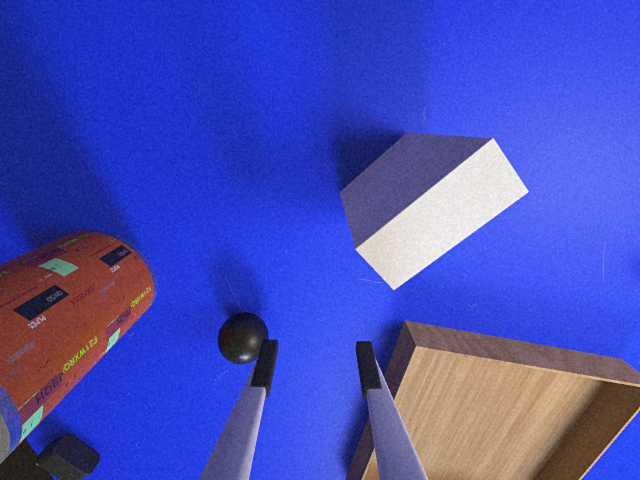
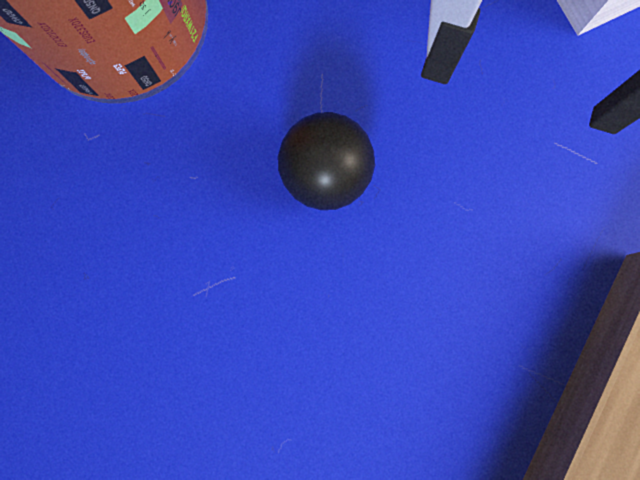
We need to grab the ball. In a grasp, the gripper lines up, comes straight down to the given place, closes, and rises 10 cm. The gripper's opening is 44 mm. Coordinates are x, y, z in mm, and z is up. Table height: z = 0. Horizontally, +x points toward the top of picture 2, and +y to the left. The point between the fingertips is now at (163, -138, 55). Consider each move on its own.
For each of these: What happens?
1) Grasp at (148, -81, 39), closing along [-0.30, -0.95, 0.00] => The fingers miss it, and close on air.
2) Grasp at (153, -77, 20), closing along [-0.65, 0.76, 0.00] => It's held firmly, and lifts cleanly.
